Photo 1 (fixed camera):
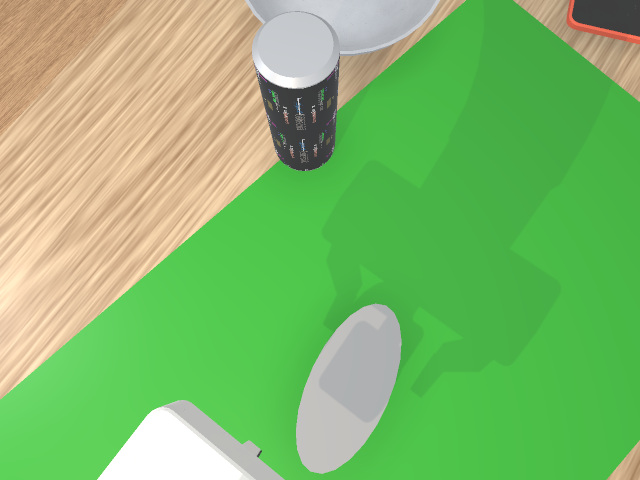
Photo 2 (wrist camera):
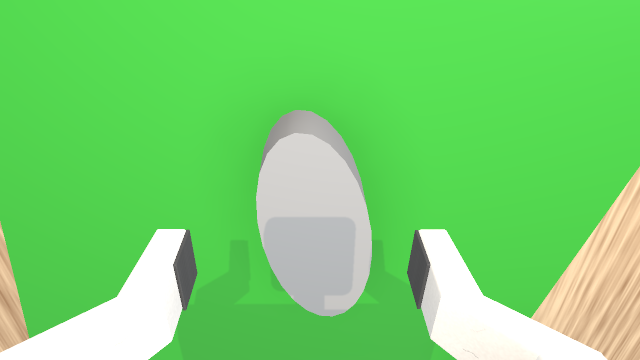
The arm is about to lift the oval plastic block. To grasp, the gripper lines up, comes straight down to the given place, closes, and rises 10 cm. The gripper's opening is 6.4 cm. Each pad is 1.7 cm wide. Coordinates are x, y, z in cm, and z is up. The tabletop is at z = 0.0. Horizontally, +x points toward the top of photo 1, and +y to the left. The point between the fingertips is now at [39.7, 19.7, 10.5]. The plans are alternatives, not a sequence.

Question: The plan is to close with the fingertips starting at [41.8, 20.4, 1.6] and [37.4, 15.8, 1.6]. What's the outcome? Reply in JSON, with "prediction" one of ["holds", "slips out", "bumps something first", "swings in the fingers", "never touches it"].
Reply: {"prediction": "bumps something first"}

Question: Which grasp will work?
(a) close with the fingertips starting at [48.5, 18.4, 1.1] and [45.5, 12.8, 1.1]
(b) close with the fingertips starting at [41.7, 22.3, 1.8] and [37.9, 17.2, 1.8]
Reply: (a)

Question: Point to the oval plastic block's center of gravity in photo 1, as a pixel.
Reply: [348, 383]

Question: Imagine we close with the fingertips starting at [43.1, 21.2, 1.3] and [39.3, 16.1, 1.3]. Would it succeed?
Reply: Yes.

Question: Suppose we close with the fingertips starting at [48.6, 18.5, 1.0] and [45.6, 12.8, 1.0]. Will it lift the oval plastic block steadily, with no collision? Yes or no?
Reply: Yes

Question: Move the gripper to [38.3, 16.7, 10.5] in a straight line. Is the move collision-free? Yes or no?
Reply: Yes

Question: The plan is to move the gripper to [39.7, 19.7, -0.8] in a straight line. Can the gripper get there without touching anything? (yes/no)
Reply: no

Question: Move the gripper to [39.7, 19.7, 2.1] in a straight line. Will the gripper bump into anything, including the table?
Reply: No
